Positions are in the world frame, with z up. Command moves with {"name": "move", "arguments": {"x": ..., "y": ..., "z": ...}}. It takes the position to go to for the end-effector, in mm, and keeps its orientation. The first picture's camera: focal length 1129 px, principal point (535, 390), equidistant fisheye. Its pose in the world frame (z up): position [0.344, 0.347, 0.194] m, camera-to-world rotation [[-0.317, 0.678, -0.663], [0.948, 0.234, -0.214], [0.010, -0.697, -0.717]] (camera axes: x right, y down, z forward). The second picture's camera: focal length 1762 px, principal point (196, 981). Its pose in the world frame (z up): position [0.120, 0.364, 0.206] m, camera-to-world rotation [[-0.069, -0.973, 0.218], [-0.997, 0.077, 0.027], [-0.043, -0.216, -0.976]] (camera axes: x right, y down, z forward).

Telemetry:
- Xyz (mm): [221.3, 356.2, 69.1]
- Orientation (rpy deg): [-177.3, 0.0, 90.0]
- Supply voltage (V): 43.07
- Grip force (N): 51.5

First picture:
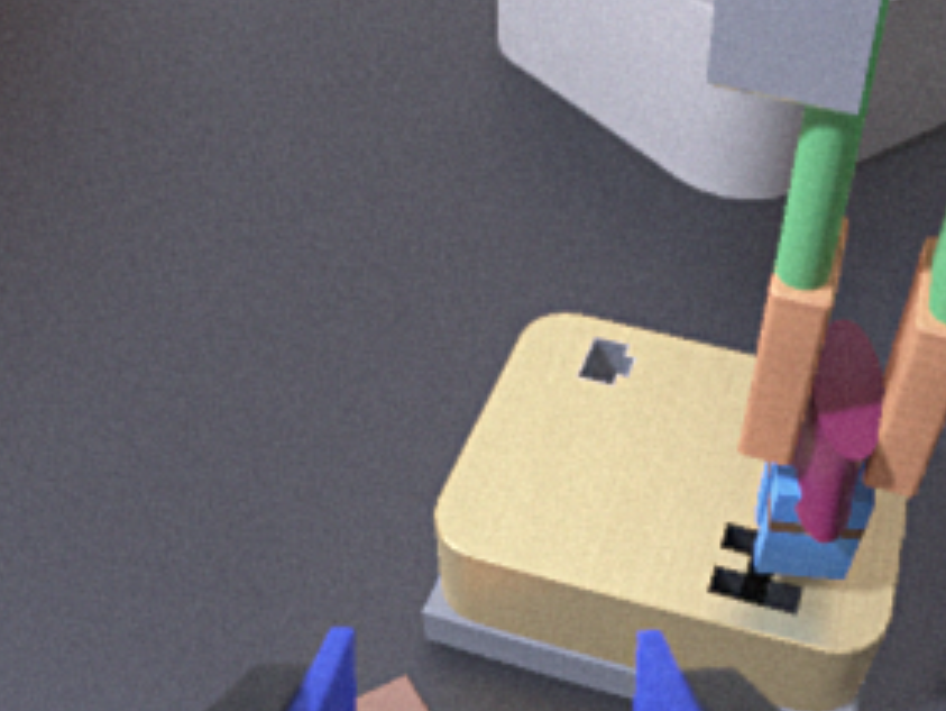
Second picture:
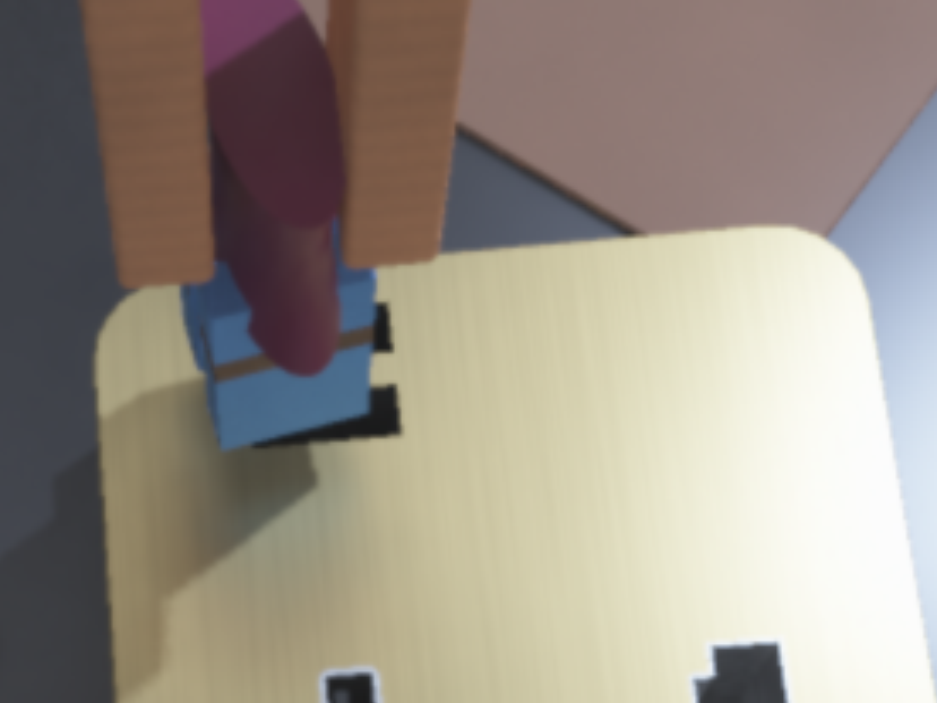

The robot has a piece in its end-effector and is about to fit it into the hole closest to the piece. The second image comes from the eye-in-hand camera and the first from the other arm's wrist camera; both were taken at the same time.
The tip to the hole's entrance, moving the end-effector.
{"name": "move", "arguments": {"x": 224.3, "y": 351.0, "z": 62.8}}

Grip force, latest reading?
51.5 N

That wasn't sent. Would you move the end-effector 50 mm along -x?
{"name": "move", "arguments": {"x": 171.3, "y": 356.2, "z": 69.1}}
